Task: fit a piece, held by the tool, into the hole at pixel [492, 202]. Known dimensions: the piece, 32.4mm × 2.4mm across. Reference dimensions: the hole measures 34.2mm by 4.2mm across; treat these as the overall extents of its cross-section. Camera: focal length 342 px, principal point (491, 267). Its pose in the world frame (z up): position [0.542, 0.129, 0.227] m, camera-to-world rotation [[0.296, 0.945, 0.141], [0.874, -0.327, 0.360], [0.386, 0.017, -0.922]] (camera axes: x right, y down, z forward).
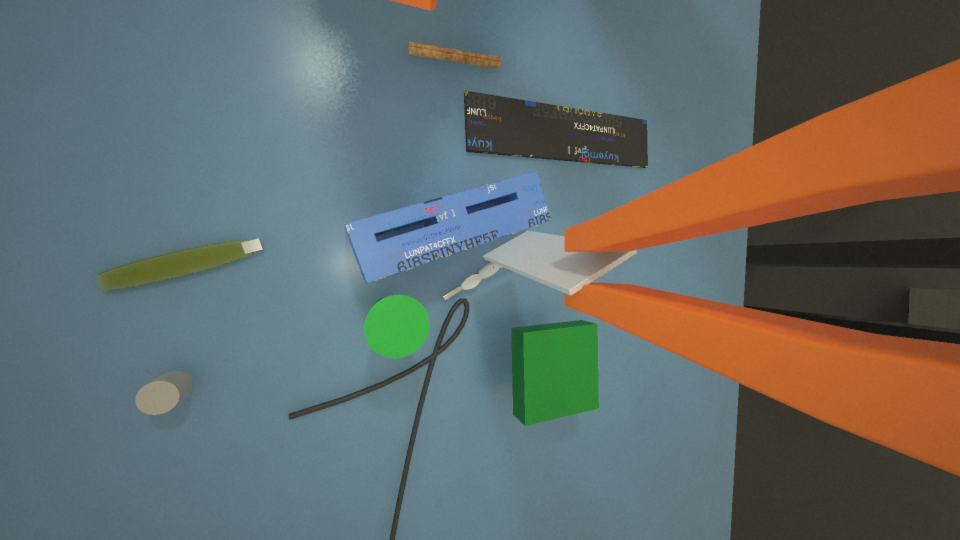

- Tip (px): (506, 244)
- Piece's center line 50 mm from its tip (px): (551, 256)
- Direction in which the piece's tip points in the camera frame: [-0.38, -0.17, 0.91]
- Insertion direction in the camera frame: [-0.39, -0.02, 0.92]
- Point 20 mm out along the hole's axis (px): (507, 197)
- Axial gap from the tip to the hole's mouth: 1.5 mm
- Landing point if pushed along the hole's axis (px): (505, 244)
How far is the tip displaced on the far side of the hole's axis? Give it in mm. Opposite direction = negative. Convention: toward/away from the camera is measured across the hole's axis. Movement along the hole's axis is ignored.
1.5
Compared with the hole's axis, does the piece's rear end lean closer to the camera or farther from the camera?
Closer
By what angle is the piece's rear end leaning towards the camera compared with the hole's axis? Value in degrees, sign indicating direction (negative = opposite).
3
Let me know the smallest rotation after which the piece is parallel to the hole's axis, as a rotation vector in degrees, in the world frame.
[-3, -8, 0]
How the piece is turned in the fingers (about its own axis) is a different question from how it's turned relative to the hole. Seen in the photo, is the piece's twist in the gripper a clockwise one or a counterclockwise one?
It's a counterclockwise twist.
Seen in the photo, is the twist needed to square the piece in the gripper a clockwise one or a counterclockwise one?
It's a clockwise twist.
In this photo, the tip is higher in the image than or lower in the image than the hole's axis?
Lower
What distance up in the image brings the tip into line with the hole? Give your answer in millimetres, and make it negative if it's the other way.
25.9
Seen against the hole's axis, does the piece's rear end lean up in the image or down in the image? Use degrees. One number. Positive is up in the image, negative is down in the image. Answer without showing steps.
-9
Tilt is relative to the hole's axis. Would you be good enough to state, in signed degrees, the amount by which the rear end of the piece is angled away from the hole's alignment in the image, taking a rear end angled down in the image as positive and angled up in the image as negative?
+9°
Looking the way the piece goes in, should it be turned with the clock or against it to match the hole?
With it
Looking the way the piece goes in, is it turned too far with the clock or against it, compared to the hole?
Against it
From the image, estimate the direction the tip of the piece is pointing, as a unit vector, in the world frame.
[-0.15, 0.05, -0.99]
